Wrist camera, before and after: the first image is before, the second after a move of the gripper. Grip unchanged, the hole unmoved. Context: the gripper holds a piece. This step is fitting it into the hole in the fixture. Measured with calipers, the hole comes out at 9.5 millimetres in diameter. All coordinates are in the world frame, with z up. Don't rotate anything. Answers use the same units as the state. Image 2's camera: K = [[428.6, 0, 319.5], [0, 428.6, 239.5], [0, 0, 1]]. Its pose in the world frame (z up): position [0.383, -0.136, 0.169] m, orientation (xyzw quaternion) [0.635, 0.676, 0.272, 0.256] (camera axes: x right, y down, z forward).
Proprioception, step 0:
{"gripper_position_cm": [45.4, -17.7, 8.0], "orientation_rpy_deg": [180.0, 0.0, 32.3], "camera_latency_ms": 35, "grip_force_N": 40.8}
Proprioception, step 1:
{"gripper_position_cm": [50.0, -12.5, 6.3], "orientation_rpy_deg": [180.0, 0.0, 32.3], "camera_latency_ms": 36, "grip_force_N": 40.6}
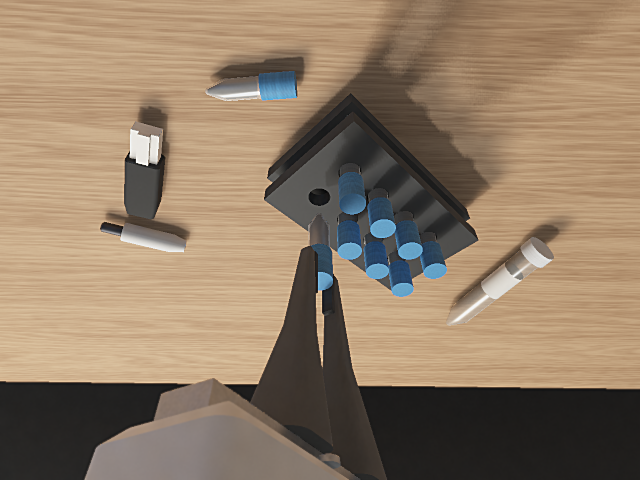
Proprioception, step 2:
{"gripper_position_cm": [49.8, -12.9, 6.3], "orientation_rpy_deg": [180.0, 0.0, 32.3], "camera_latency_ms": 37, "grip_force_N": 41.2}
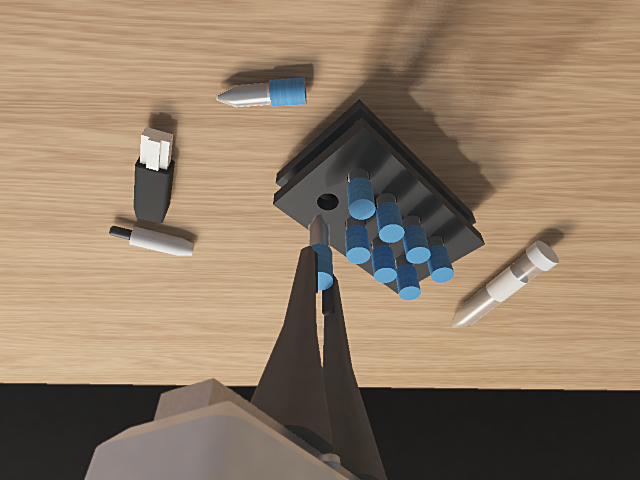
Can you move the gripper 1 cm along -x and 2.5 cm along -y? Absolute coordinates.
[48.8, -15.4, 6.3]
